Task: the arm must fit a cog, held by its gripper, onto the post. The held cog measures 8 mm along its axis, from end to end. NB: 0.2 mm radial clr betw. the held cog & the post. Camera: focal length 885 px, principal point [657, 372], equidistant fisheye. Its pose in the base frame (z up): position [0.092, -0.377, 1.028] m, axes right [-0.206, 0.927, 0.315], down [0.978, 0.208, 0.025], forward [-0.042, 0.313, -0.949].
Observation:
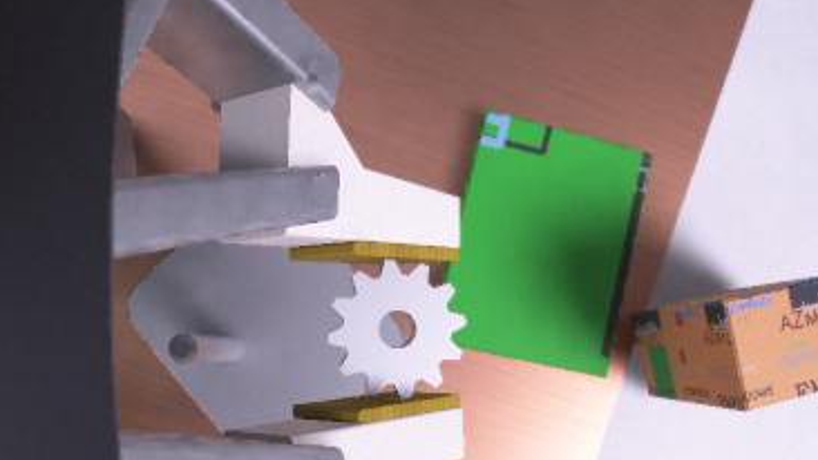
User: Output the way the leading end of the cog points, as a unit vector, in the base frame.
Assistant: [-0.03, -0.06, -1.00]
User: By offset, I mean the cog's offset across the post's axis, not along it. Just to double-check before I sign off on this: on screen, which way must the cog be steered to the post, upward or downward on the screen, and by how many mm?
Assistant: Downward, 2.8 mm
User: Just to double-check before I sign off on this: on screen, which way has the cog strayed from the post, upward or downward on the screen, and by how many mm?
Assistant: Upward, 2.8 mm
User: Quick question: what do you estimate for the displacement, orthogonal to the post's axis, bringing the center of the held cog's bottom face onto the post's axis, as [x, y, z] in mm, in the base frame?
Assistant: [10.8, -35.7, 0.0]
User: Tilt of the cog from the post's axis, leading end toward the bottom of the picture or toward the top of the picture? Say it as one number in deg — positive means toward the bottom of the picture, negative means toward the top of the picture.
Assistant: -2
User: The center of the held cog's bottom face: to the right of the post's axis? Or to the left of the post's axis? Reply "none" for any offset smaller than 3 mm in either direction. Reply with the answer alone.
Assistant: Right
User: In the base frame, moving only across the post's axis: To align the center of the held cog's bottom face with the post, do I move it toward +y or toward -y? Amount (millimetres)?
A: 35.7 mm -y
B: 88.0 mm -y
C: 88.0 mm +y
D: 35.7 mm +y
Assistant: A
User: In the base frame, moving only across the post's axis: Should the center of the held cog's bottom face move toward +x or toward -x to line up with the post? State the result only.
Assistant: +x
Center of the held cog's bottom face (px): [393, 328]
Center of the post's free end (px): [181, 348]
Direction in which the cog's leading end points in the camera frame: [-0.37, -0.06, 0.93]
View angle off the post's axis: 12°
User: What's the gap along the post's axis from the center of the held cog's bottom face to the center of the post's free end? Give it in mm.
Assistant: Unclear from nearly end-on: about 13 to 29 mm. A look from the side would settle it.
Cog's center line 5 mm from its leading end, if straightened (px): [394, 327]
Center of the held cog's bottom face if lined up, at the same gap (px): [160, 348]
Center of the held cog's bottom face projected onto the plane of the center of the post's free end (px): [391, 330]
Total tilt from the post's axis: 4°
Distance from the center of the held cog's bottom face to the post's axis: 37.3 mm
